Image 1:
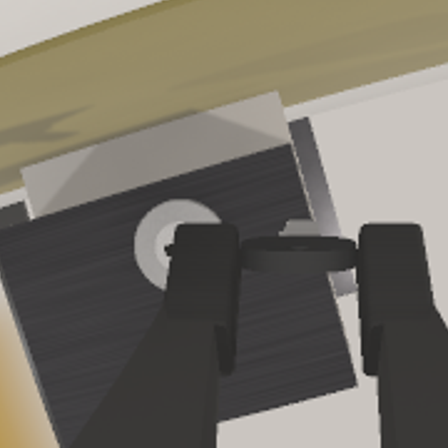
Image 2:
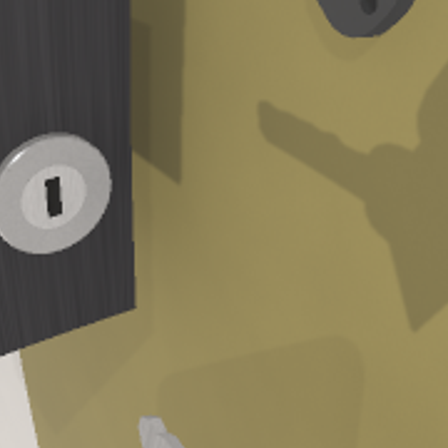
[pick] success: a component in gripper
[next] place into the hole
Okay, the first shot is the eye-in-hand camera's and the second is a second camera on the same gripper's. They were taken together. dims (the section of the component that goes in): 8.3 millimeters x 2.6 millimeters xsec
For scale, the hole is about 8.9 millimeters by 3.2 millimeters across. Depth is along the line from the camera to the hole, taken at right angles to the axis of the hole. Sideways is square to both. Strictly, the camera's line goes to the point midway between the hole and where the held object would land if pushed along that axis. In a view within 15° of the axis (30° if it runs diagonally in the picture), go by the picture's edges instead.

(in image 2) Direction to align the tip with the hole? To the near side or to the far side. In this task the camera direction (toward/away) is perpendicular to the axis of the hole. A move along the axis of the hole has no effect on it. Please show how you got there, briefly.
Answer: Tip at (144, 420), hole at (53, 197)
Gap along the axis ≈ 36.7 mm
Pushed straight in, it lands at (71, 329)
Its miss has a component of 110.6 px to the far side
Scale that way ≈ 3.63 px/mm
Offset = 110.6 / 3.63 = 30.5 mm
Final answer: near side
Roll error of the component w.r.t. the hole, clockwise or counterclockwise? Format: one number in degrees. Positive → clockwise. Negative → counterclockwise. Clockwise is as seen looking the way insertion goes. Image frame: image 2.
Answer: 16
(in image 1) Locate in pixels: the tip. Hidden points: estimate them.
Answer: (298, 225)
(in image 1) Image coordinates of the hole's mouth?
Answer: (180, 247)
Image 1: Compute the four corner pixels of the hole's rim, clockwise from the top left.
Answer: (163, 246), (193, 237), (197, 248), (166, 257)
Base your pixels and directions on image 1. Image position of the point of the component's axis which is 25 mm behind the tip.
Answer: (298, 240)
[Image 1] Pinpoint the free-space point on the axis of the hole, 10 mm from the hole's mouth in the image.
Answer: (174, 252)
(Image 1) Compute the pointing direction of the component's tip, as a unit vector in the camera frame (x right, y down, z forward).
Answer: [0.00, -0.11, 0.99]
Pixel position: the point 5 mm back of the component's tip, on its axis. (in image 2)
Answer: (156, 435)
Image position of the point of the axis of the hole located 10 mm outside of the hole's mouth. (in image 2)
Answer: (72, 215)
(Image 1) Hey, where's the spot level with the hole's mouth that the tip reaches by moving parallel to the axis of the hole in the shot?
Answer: (298, 210)
